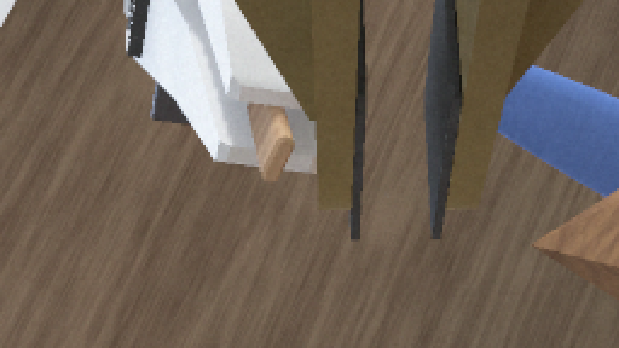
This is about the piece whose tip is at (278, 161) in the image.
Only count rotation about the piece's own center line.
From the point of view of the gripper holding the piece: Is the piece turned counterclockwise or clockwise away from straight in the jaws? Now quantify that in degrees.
counterclockwise, 13.9 deg
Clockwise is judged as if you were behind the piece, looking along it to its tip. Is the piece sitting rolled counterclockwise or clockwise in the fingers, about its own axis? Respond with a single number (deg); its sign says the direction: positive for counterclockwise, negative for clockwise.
13.9
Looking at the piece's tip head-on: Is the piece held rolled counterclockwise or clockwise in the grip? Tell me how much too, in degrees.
clockwise, 13.9 deg
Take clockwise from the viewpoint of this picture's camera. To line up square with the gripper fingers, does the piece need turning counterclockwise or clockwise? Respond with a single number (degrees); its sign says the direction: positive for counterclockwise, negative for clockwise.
13.9
